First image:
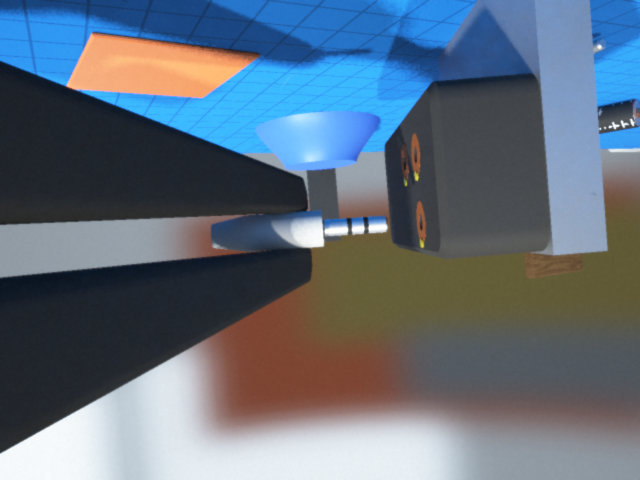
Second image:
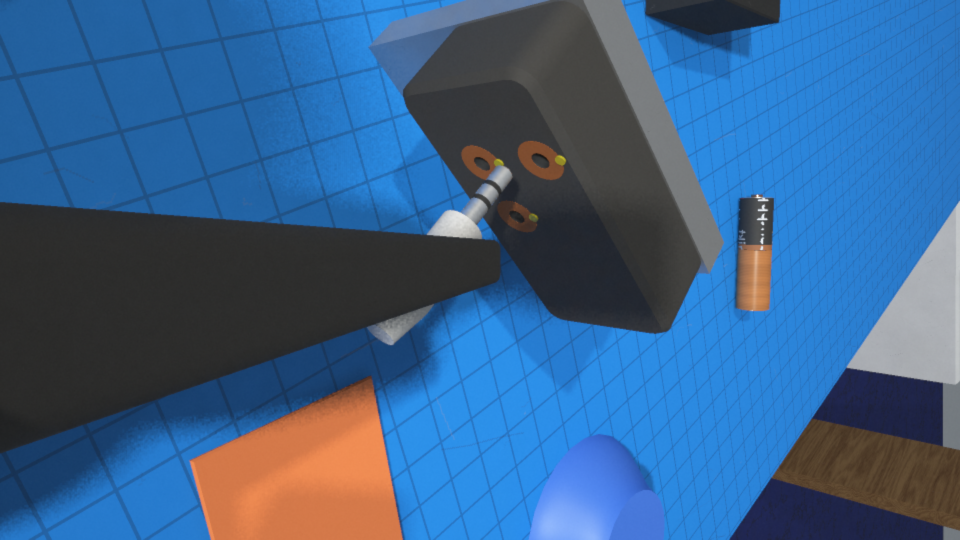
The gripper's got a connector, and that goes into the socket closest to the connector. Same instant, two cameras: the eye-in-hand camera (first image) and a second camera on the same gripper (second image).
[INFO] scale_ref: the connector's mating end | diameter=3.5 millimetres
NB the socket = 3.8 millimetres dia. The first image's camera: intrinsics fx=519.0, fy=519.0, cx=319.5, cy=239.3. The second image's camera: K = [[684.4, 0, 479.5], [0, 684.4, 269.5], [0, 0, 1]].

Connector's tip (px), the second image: [505, 171]
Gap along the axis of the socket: 8.1 mm
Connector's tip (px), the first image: [387, 223]
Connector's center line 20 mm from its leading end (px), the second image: [442, 253]
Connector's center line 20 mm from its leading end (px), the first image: [293, 230]
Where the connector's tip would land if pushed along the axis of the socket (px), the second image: [527, 140]
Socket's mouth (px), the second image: [540, 160]

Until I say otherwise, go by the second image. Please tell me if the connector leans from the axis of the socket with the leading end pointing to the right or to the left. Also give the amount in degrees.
2° right
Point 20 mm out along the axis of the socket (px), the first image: [331, 229]

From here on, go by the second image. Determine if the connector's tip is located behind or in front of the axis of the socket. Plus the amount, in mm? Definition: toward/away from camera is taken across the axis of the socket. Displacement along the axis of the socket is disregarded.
2.8 mm in front

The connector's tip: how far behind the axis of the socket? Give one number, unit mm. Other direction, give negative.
-2.8
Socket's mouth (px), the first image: [421, 222]
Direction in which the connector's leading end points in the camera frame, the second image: [0.52, -0.73, 0.44]
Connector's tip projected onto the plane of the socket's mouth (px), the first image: [425, 220]
